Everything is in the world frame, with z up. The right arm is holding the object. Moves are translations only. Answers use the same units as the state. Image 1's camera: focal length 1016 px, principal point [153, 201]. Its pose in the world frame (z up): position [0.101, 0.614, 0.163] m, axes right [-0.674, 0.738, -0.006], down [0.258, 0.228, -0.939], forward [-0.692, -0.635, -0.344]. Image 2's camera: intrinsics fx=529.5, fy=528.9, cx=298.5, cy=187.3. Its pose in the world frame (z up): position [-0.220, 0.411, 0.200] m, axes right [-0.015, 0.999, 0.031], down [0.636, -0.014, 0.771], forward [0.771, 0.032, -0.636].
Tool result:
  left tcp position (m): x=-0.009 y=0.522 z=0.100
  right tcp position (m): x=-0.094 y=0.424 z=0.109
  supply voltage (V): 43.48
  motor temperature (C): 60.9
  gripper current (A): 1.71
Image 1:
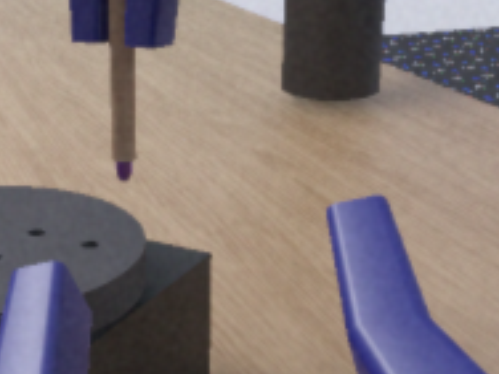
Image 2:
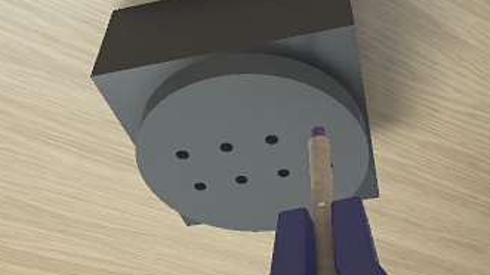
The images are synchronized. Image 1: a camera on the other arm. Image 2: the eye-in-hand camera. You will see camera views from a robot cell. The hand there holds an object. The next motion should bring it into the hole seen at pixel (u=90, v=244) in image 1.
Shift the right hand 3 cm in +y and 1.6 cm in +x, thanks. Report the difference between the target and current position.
x=0.016 y=0.030 z=0.000

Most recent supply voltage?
43.48 V
